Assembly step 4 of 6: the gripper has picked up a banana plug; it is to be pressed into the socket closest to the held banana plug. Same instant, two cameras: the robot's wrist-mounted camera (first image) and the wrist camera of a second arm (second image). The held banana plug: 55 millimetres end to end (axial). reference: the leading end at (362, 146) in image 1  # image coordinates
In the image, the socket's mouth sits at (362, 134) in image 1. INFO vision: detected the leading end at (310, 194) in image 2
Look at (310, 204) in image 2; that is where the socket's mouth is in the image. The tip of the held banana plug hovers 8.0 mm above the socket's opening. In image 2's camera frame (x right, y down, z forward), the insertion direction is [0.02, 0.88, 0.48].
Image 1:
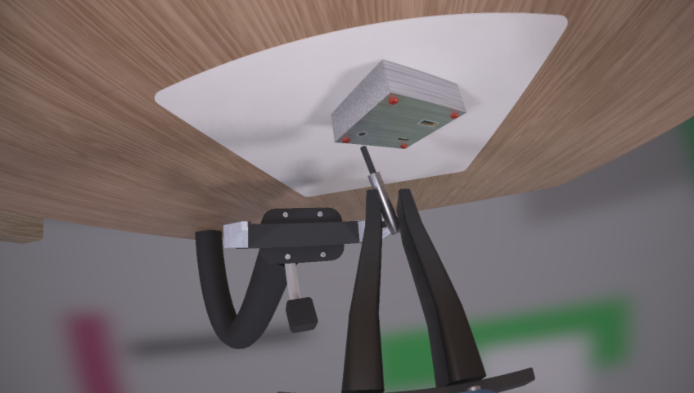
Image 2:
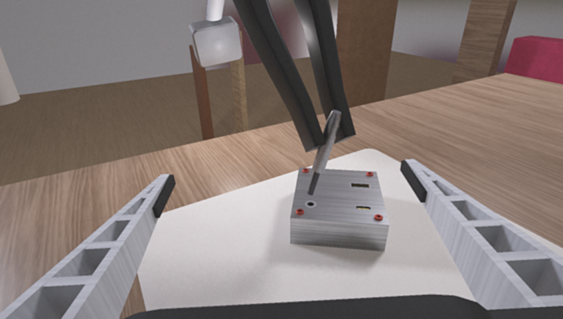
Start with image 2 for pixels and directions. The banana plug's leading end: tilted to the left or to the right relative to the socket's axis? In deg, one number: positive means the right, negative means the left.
-13.6

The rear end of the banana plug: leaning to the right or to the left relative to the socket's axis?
right
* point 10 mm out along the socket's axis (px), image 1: (364, 149)
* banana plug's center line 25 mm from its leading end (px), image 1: (377, 185)
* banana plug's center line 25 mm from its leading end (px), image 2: (321, 159)
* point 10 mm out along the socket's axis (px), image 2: (311, 191)
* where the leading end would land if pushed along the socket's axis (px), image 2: (309, 204)
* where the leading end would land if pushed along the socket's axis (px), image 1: (360, 134)
